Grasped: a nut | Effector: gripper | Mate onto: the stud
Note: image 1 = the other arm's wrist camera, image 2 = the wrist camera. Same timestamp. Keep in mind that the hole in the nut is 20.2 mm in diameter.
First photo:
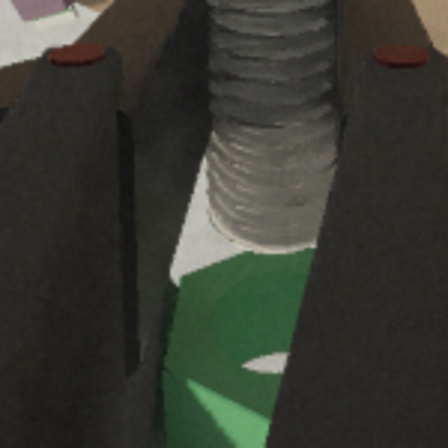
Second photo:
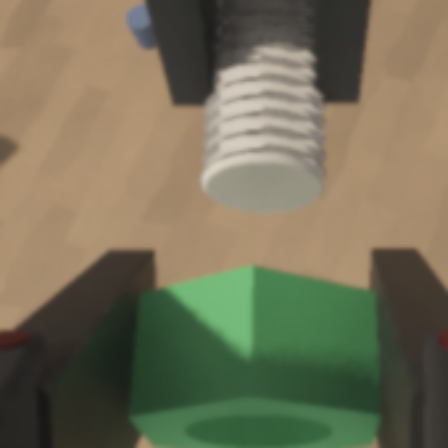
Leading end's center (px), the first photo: [278, 318]
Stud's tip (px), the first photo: [277, 207]
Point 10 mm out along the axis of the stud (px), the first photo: [277, 263]
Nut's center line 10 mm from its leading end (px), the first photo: [279, 370]
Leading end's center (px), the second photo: [260, 314]
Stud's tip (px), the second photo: [263, 189]
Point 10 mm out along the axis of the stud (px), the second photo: [262, 248]
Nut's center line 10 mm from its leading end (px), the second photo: [259, 381]
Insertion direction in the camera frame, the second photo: [0.01, -0.89, 0.45]
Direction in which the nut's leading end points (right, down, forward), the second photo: [0.00, -0.88, 0.48]
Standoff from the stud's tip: 20.3 mm
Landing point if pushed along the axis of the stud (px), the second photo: [263, 189]
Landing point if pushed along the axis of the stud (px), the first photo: [276, 208]
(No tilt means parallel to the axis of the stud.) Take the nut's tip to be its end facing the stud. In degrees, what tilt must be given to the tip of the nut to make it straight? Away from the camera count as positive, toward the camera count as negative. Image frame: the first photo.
-2°
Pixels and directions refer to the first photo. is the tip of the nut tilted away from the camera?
yes
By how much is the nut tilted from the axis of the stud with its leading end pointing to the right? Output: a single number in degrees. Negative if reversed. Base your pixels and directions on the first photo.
0
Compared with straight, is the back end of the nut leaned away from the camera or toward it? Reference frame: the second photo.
Toward the camera
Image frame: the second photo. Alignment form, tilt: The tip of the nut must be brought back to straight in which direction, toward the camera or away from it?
The tip must be brought back 2° toward the camera.
